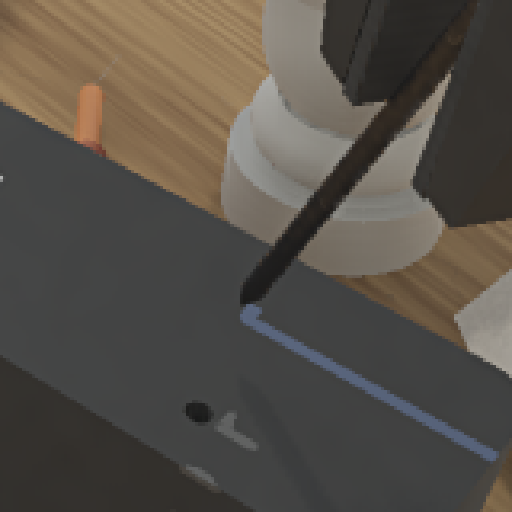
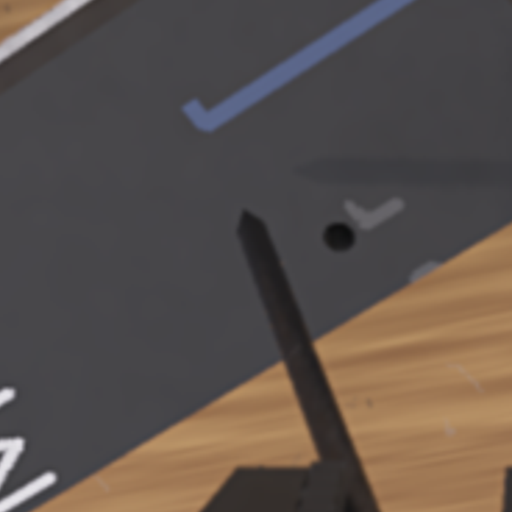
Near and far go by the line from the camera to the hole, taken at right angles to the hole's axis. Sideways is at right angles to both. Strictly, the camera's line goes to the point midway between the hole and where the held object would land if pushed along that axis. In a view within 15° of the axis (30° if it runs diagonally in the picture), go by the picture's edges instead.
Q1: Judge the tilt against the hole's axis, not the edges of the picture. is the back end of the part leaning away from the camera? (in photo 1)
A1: no
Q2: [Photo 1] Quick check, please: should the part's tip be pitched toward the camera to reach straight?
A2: Yes
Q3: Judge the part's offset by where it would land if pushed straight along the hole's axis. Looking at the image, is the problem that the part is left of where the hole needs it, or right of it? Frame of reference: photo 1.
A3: It's right of it.
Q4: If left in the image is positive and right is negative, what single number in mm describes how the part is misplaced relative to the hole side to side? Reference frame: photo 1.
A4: -1 mm
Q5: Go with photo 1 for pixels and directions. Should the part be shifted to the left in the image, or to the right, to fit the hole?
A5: It should be shifted to the left.
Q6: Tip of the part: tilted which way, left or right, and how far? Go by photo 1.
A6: 10° to the left
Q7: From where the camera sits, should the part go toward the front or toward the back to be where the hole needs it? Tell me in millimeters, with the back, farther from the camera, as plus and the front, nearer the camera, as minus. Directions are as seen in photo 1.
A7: -9 mm
